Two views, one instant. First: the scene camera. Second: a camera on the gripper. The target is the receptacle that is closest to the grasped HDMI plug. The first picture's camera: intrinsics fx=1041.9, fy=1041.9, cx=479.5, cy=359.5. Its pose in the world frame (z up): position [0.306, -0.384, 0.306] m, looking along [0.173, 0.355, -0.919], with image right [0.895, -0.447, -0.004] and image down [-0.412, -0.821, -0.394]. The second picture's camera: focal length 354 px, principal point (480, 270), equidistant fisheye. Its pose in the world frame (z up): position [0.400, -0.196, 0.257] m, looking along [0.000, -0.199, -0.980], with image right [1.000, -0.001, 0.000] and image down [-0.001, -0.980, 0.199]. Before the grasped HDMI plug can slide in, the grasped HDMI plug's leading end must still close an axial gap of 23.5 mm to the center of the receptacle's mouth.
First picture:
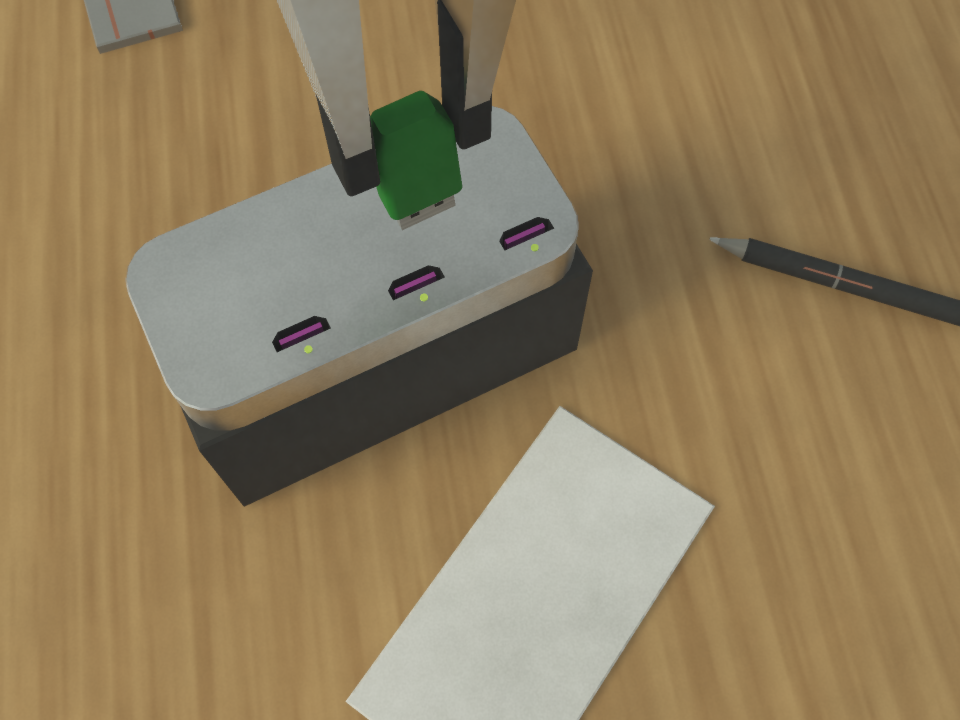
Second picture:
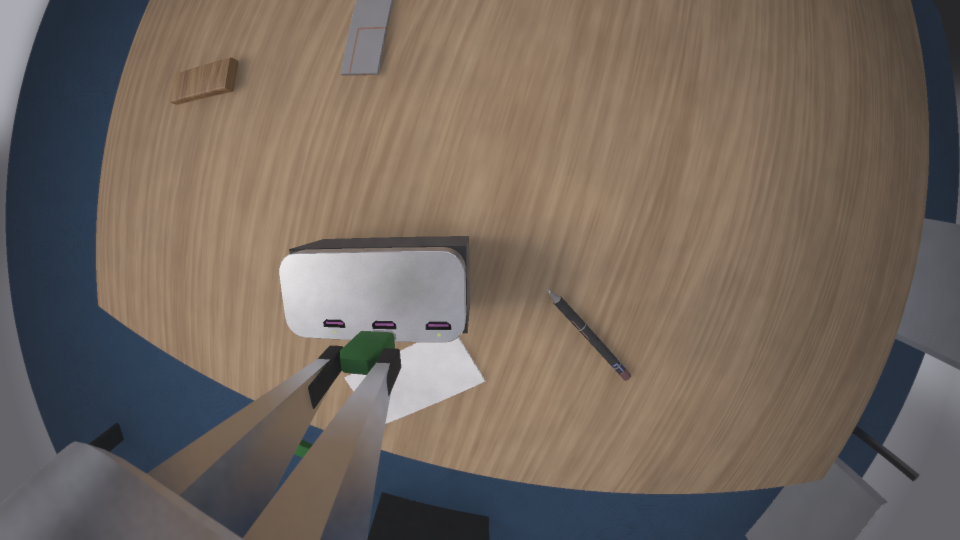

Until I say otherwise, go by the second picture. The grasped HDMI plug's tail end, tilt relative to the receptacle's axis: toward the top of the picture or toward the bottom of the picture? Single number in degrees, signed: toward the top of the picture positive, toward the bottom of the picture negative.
+1
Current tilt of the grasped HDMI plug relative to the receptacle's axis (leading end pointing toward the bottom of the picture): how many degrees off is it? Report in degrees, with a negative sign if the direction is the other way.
+1
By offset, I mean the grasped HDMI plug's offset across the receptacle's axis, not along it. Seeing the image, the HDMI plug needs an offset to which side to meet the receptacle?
The left
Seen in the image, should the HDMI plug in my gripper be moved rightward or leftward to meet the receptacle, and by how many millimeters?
Leftward, 6 mm
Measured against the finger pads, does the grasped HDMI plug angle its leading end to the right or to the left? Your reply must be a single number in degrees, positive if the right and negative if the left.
+3
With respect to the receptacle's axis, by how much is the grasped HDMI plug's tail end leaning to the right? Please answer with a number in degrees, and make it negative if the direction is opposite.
-3
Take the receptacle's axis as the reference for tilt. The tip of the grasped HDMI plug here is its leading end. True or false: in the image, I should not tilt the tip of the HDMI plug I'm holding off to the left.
False
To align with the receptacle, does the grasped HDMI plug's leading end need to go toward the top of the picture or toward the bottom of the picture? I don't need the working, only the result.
down
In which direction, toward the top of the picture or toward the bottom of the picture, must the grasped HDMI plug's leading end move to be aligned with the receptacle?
down
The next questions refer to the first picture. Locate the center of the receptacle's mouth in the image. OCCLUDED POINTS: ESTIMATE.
(414, 280)
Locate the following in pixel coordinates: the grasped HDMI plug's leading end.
(425, 211)
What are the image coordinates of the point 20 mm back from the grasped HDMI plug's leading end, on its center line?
(414, 164)
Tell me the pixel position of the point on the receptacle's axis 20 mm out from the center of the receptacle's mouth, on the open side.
(409, 241)
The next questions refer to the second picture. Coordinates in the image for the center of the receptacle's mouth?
(384, 325)
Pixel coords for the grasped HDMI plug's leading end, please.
(383, 334)
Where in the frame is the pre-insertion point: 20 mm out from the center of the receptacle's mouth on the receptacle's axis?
(374, 338)
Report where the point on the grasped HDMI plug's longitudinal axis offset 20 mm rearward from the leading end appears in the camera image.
(369, 349)
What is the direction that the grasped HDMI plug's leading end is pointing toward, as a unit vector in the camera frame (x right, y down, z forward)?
[0.06, -0.18, 0.98]
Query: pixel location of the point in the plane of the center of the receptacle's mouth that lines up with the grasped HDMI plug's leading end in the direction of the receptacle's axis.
(393, 318)
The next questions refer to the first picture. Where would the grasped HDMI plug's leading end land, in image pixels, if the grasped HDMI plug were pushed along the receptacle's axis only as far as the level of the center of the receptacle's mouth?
(429, 259)
